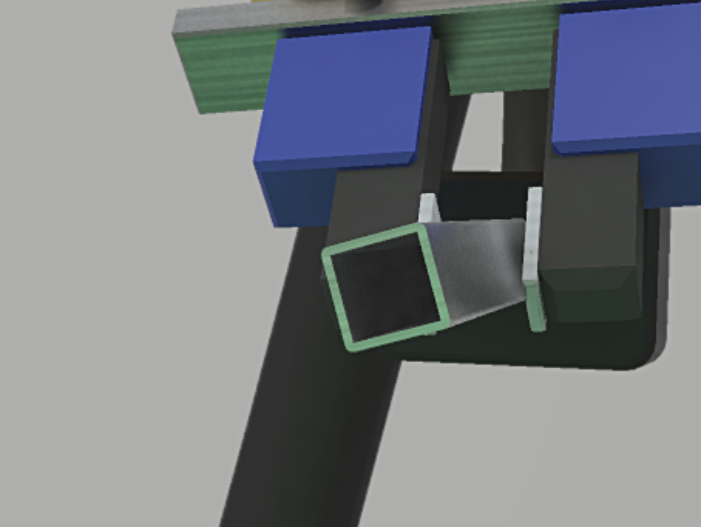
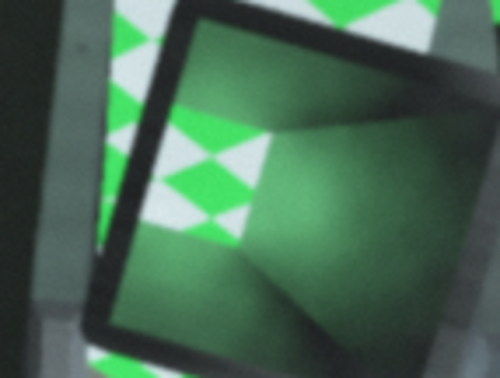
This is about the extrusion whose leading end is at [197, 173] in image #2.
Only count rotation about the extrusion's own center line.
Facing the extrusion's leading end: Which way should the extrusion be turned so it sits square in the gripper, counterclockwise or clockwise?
clockwise
